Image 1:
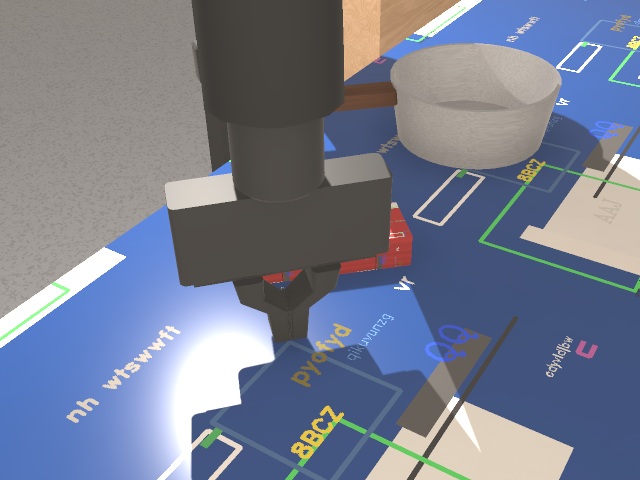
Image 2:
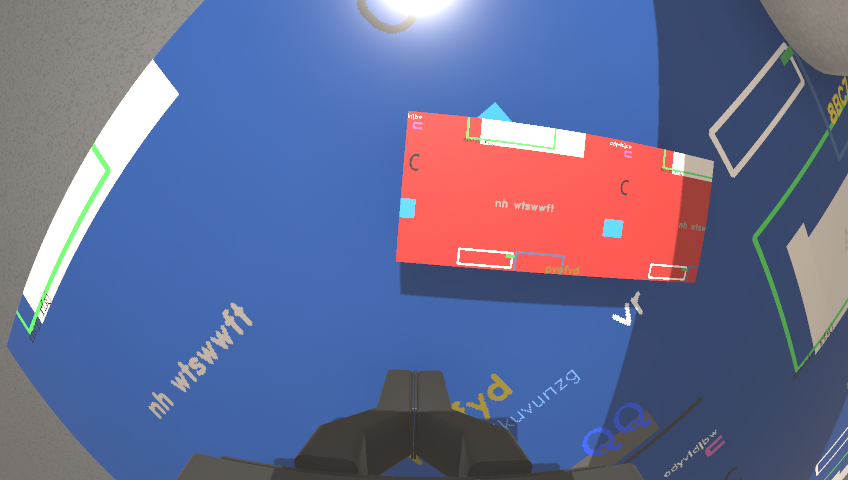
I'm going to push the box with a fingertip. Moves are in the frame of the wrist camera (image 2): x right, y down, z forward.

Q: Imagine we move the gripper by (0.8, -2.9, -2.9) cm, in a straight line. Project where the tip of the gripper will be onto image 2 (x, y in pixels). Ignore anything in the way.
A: (437, 346)

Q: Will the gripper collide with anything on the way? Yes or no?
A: No
